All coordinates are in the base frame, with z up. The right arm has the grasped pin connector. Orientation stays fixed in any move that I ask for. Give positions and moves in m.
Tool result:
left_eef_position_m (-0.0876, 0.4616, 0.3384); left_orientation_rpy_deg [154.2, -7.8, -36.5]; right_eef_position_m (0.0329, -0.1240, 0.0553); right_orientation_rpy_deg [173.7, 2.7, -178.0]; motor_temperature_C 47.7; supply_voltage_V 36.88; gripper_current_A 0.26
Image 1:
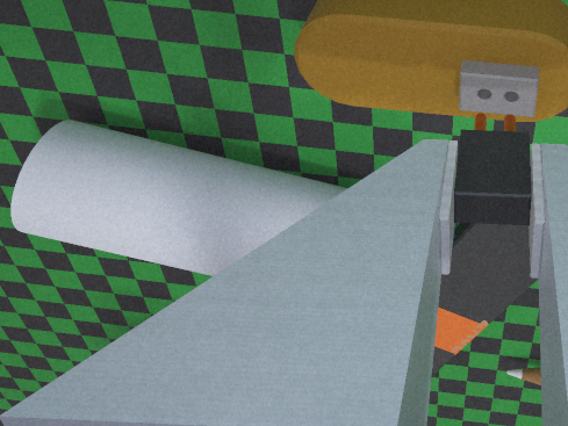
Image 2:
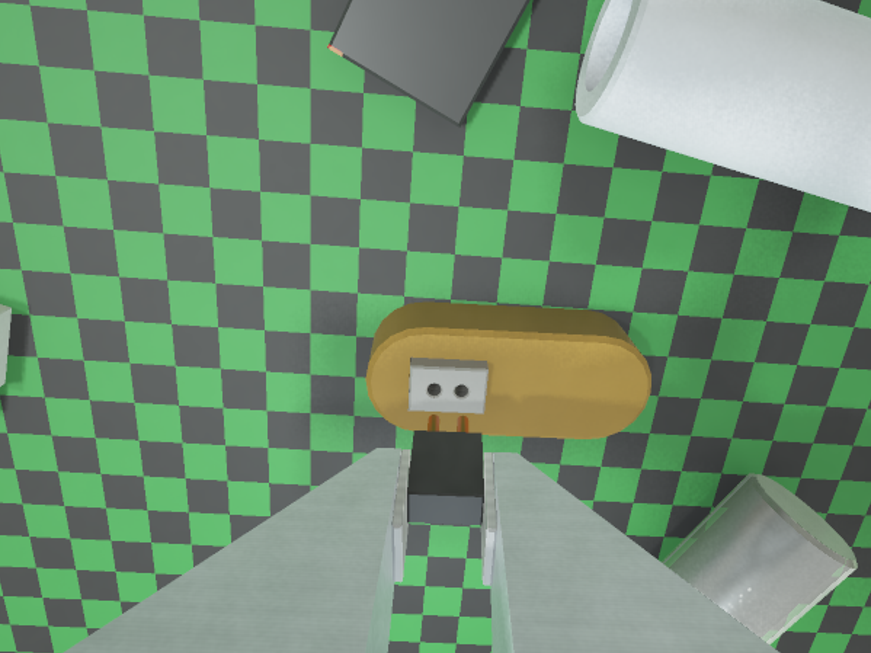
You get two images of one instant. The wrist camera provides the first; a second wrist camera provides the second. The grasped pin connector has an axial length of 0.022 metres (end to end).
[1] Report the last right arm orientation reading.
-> [173.7, 2.7, -178.0]
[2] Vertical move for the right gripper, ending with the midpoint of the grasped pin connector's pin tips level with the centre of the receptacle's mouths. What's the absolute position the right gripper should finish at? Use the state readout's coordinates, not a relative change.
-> (0.0329, -0.1240, 0.0475)
